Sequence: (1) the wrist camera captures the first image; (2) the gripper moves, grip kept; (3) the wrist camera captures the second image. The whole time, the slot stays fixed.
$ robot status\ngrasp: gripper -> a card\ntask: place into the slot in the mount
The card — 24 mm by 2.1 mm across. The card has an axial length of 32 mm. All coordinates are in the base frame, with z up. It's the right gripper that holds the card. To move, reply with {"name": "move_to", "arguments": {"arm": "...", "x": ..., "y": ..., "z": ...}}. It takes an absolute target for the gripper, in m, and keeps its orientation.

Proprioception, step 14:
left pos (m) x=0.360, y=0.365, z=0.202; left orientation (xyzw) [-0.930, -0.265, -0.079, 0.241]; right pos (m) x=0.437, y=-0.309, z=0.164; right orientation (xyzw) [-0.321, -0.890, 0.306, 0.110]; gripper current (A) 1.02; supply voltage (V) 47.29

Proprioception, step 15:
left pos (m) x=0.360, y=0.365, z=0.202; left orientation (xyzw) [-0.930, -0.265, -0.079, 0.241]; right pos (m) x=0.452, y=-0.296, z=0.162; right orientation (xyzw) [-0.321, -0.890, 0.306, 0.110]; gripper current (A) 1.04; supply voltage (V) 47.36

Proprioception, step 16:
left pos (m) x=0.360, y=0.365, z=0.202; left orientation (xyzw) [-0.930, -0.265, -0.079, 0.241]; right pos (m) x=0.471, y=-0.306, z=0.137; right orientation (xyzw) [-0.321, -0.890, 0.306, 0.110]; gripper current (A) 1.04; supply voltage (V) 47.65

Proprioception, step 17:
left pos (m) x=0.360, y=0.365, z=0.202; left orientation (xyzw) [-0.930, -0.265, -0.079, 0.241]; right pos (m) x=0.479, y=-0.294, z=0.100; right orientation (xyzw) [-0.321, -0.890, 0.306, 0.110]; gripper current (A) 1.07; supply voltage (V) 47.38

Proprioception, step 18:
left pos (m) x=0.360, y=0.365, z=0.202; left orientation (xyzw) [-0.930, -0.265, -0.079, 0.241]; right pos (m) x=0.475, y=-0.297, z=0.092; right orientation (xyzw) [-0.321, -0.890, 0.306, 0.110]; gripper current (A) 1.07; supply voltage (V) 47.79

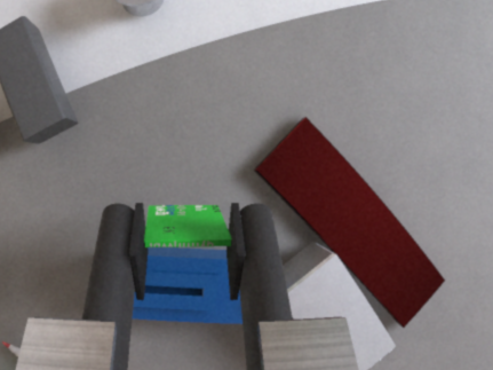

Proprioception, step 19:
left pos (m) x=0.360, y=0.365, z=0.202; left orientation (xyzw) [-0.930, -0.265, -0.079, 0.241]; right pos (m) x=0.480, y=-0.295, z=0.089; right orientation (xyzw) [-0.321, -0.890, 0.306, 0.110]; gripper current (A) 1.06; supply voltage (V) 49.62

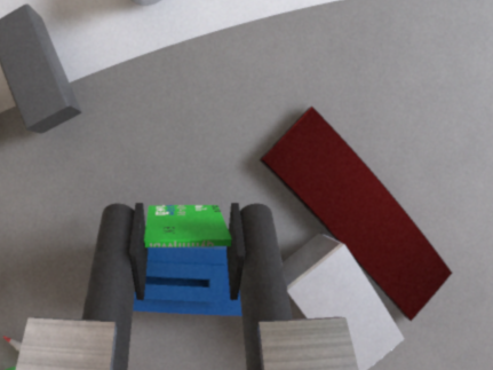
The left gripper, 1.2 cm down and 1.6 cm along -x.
{"name": "move_to", "arguments": {"arm": "left", "x": 0.344, "y": 0.365, "z": 0.190}}
